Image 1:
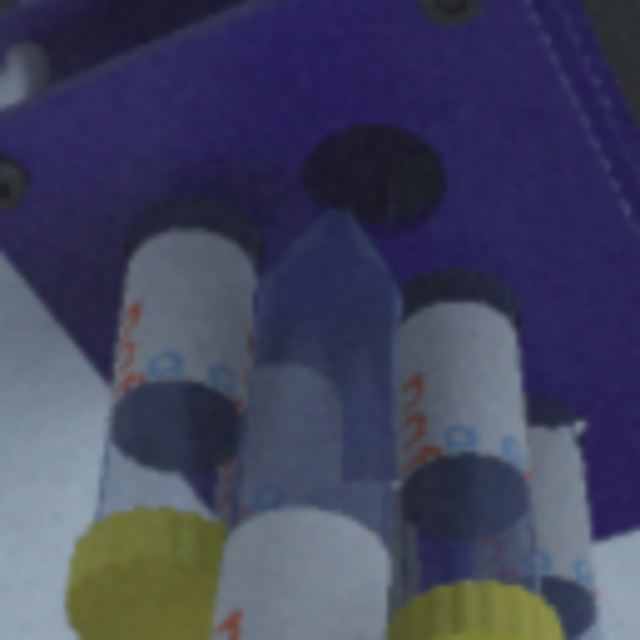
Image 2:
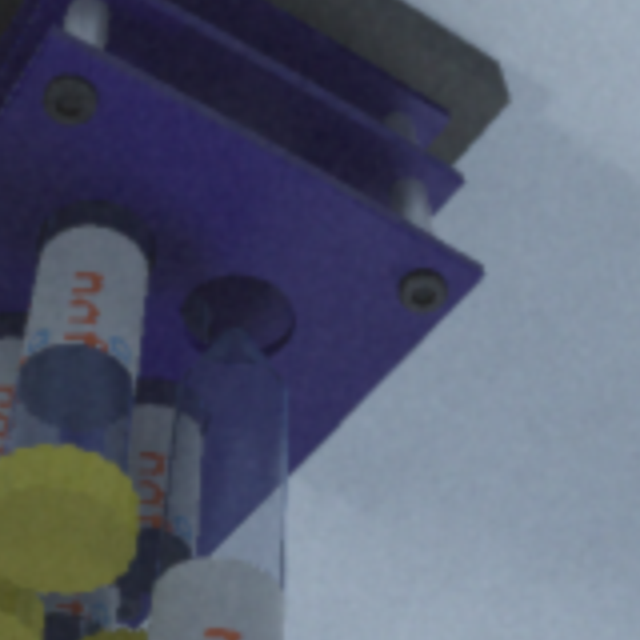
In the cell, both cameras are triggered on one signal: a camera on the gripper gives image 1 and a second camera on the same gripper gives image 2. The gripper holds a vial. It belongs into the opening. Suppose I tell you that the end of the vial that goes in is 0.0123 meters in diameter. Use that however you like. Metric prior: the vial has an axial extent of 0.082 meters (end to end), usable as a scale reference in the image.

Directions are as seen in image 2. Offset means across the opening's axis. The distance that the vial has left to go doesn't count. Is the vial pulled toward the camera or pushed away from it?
pulled
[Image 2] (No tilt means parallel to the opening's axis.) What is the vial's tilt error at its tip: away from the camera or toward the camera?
The tip is off by 3° away from the camera.
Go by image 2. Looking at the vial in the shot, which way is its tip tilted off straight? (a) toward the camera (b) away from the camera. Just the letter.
b
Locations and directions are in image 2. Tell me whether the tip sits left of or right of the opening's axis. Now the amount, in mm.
0.2 mm left
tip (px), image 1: (337, 220)
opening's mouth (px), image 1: (373, 183)
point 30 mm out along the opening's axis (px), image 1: (378, 408)
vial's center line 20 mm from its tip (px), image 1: (323, 373)
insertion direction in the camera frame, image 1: [0.08, -0.70, 0.71]
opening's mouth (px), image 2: (237, 320)
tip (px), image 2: (235, 338)
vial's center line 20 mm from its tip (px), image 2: (228, 455)
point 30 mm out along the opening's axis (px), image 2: (233, 502)
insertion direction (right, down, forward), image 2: [0.08, -0.70, 0.71]
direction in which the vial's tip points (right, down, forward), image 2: [0.10, -0.66, 0.74]
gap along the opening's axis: 8.1 mm
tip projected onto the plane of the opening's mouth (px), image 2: (236, 295)
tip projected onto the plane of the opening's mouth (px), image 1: (336, 167)
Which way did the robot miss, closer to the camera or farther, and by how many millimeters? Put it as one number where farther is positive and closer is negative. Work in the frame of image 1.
-2.0 mm
